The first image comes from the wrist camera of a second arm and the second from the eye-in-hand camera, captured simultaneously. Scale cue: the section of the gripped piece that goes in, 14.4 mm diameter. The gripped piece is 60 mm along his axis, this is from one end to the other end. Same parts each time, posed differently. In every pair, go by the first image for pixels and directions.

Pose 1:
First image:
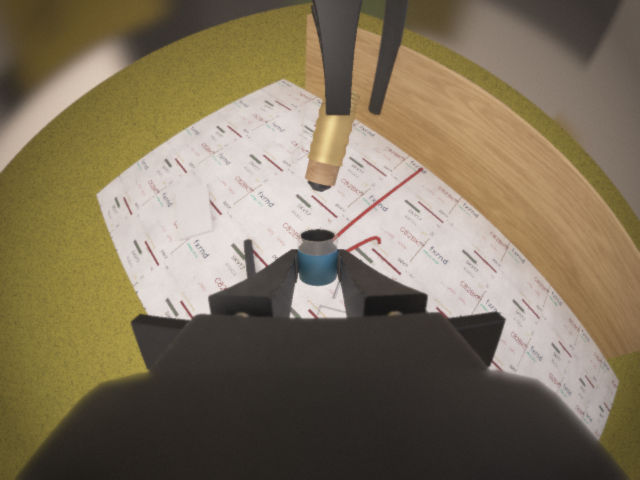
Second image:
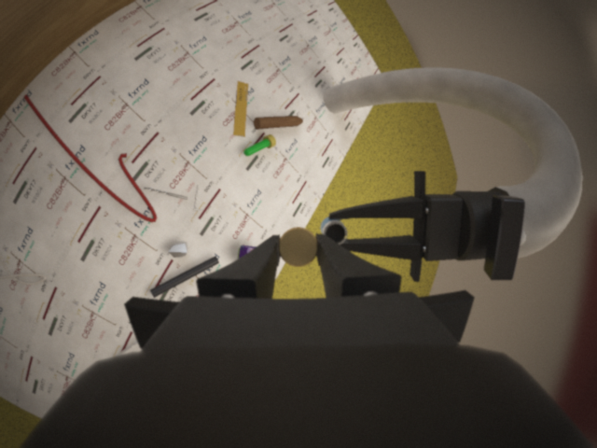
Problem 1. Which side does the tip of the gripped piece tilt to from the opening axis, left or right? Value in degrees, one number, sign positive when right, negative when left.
-14
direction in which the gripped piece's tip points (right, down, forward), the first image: [-0.24, 0.90, 0.37]

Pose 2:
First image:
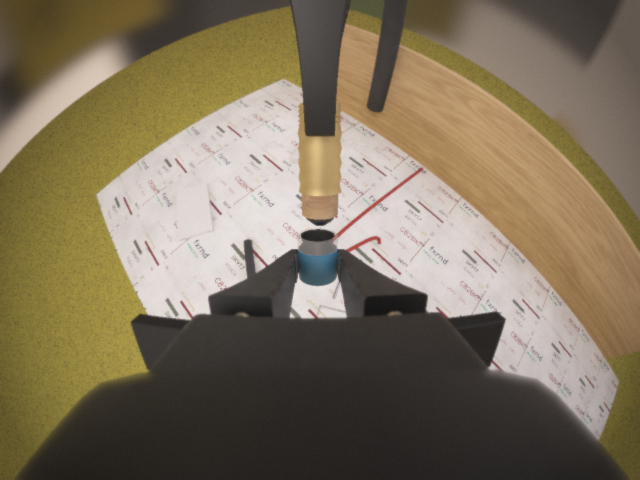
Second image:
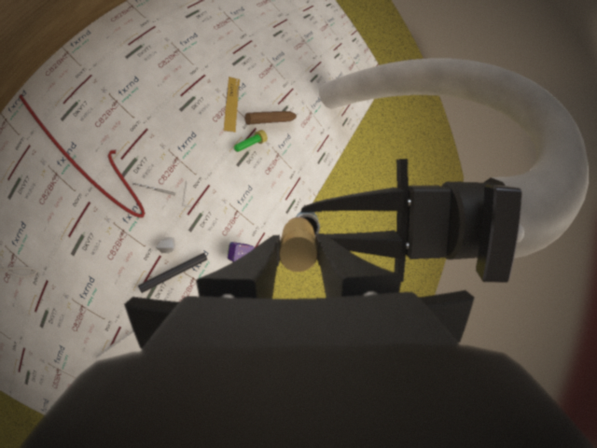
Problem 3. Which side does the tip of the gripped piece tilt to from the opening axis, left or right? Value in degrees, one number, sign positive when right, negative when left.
0
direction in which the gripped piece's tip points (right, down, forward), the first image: [0.00, 0.92, 0.40]

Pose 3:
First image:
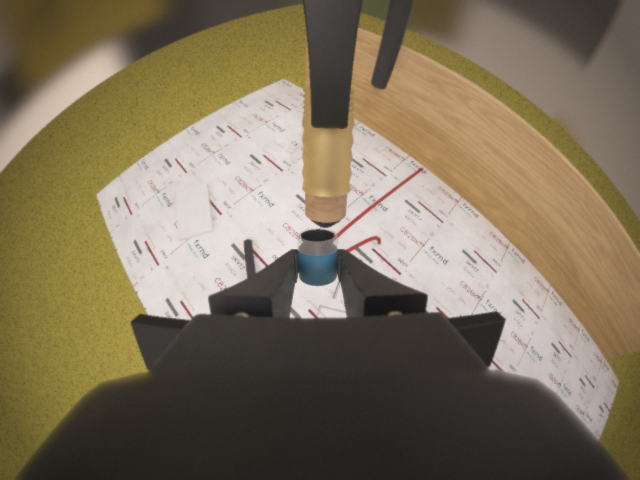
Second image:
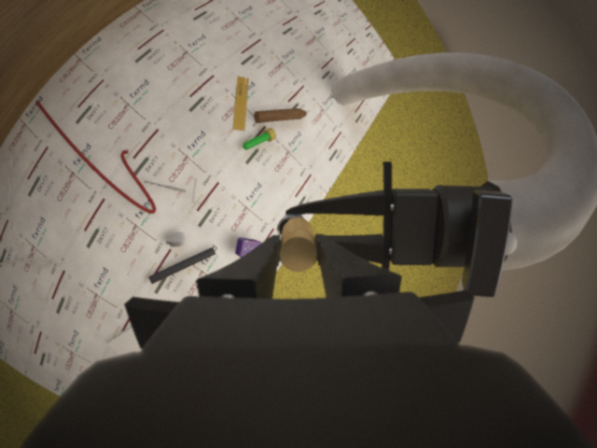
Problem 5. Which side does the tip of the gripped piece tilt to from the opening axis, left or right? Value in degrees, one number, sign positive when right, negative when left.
-1
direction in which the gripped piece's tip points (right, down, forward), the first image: [-0.02, 0.87, 0.49]
